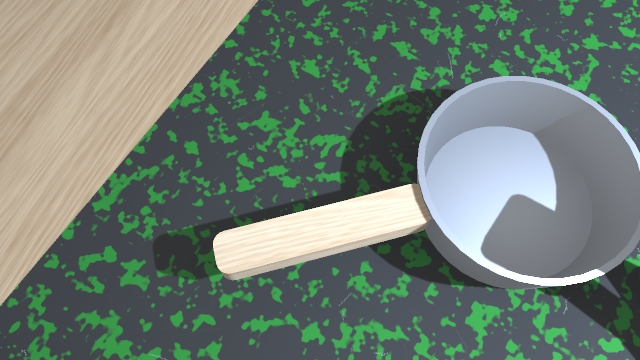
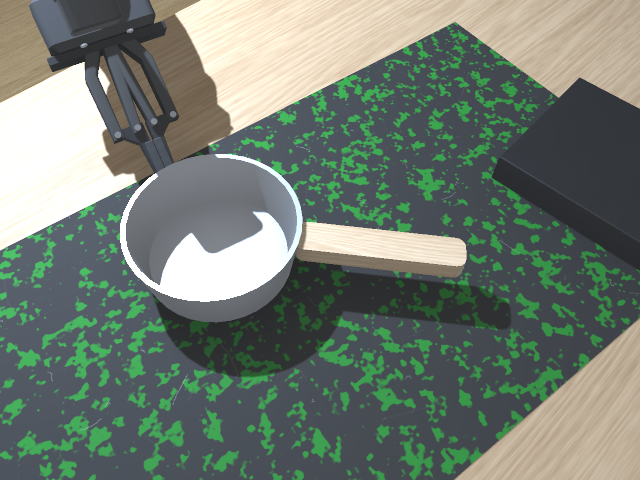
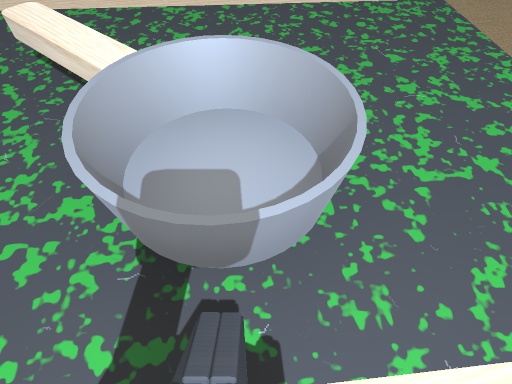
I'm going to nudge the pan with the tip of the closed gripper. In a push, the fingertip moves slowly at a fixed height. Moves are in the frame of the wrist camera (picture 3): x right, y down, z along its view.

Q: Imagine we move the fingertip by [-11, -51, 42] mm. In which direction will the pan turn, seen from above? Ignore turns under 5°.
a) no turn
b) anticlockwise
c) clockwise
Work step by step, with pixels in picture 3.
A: The push goes from [221, 332] to [207, 179].
In picture 3, it goes mostly up.
The center of mass is at [208, 142]. Projected to the push's height, it's at [209, 151].
The push's line passes through the center of mass.
Pushing up, through the center of mass, slides it with almost no turn.
Answer: a
